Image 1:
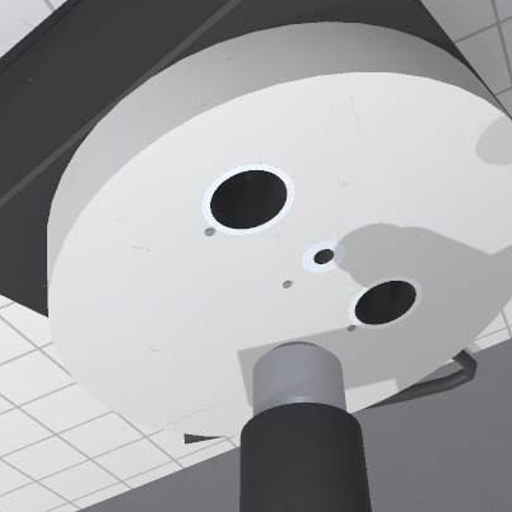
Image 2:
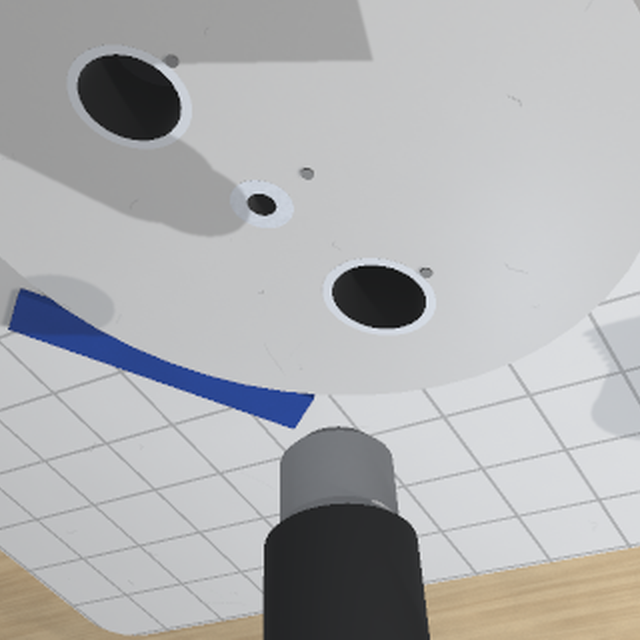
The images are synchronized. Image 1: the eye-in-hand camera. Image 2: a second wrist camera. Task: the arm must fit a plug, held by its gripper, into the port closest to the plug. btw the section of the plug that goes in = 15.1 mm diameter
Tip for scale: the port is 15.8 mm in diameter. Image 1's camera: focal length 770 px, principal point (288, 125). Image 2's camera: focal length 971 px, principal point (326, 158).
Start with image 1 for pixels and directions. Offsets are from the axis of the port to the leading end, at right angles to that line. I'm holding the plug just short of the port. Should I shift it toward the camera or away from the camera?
I should shift it toward the camera.
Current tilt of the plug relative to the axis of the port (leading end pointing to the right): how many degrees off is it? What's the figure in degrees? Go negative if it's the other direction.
12.4
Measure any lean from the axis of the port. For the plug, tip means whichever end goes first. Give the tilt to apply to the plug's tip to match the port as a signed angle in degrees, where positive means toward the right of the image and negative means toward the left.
-12.4°
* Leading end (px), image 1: (296, 360)
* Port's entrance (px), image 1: (249, 200)
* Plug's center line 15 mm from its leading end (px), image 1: (301, 442)
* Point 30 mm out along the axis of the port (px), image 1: (287, 317)
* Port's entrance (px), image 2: (378, 297)
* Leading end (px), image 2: (335, 450)
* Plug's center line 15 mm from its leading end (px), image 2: (341, 554)
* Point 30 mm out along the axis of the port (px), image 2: (351, 456)
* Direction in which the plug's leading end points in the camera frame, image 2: [-0.04, -0.62, 0.78]
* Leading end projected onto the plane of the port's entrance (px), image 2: (370, 268)
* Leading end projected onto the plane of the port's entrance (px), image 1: (253, 224)
